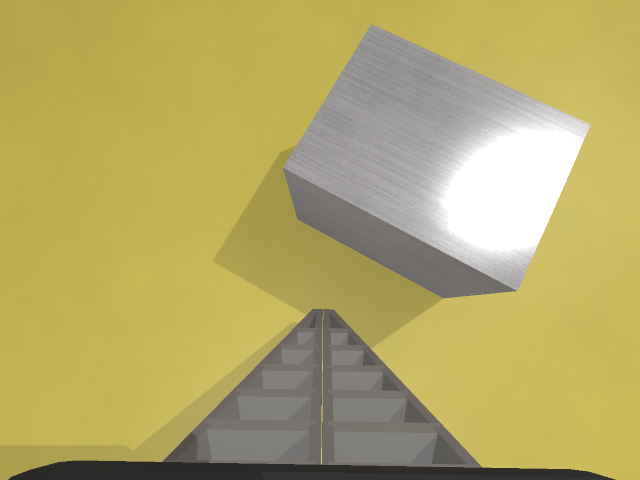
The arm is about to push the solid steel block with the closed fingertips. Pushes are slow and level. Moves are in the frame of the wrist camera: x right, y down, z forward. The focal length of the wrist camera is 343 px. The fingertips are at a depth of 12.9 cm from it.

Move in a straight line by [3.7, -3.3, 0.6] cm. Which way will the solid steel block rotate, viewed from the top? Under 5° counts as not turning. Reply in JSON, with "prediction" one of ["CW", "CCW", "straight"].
{"prediction": "CCW"}

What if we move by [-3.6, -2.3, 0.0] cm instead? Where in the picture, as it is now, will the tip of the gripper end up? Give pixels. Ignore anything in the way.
[227, 254]

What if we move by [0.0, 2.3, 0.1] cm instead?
[322, 374]

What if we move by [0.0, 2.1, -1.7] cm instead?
[323, 391]

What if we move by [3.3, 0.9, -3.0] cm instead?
[436, 369]
